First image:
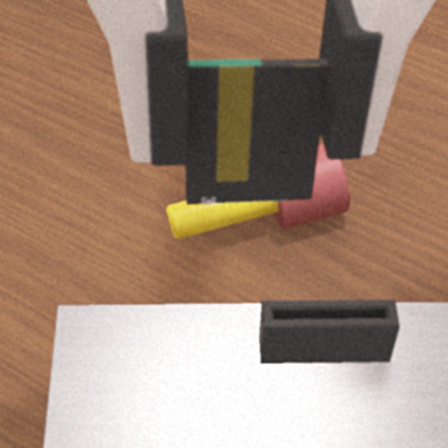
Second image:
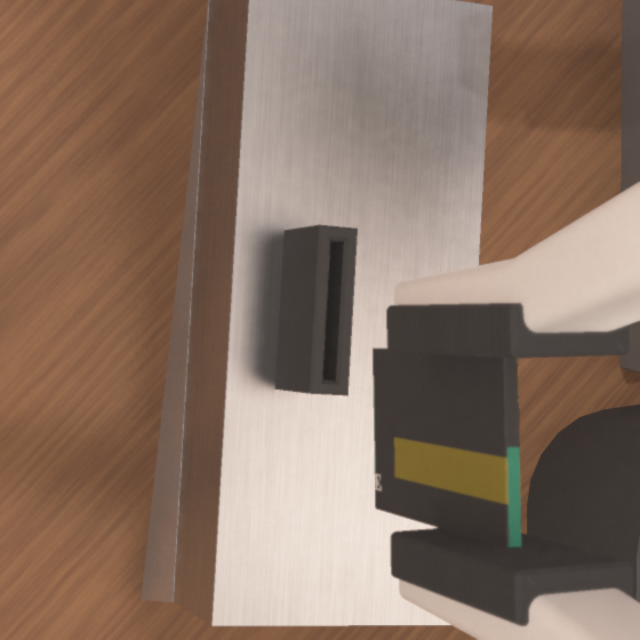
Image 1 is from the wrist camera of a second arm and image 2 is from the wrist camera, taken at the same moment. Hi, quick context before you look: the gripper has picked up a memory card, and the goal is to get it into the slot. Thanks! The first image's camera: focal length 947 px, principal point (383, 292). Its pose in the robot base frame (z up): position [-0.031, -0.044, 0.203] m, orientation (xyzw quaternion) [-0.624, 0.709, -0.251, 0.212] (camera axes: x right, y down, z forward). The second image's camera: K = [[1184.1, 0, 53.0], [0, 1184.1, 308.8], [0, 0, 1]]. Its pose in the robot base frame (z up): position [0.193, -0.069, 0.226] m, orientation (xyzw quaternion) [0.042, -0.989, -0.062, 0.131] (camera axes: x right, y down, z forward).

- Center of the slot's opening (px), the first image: (331, 312)
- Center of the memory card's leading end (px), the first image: (249, 199)
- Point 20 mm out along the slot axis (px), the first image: (342, 250)
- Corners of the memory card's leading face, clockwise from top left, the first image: (185, 198), (310, 192), (312, 200), (186, 206)
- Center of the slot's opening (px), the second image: (334, 310)
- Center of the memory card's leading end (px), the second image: (379, 428)
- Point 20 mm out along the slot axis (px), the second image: (397, 309)
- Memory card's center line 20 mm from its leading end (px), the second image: (457, 441)
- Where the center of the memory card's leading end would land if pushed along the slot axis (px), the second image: (294, 413)
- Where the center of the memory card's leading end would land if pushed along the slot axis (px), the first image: (243, 289)
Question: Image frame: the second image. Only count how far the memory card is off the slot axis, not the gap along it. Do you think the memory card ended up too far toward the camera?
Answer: Yes
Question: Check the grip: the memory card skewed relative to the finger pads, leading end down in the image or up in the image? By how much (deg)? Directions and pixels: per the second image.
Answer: 0°
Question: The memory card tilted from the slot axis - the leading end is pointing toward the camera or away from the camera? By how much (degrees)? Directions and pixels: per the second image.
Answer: 1° away
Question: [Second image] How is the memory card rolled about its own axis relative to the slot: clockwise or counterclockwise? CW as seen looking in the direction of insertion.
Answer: Counterclockwise
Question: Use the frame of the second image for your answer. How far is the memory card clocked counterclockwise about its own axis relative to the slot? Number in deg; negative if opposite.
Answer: 5
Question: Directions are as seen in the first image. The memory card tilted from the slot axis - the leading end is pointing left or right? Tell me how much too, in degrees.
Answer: 0°
